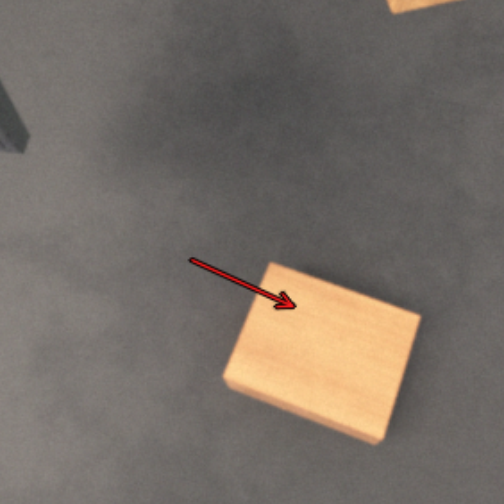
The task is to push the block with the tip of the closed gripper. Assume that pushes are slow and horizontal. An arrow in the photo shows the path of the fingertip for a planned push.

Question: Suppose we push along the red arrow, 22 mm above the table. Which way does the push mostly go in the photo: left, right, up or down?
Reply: right

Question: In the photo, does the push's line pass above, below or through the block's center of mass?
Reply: Above it

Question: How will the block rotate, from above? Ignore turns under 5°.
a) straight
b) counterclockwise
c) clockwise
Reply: c
